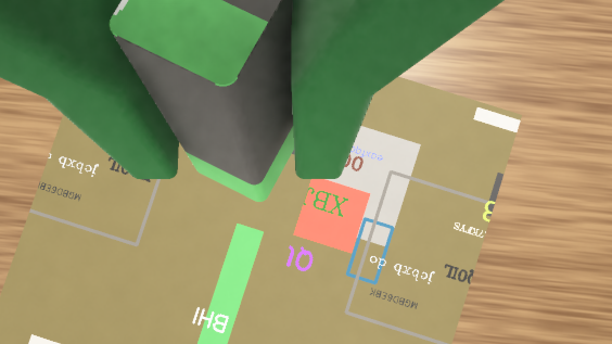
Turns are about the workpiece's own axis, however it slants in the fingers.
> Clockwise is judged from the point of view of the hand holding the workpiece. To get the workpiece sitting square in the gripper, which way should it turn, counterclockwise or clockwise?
Counterclockwise
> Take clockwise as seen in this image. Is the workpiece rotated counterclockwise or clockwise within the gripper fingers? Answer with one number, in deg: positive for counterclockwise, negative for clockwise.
-27
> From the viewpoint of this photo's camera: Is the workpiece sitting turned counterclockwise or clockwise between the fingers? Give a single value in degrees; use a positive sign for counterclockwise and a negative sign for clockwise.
-27
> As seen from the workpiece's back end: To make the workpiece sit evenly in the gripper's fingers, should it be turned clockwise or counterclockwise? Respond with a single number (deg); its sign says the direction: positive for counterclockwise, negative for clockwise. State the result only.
27
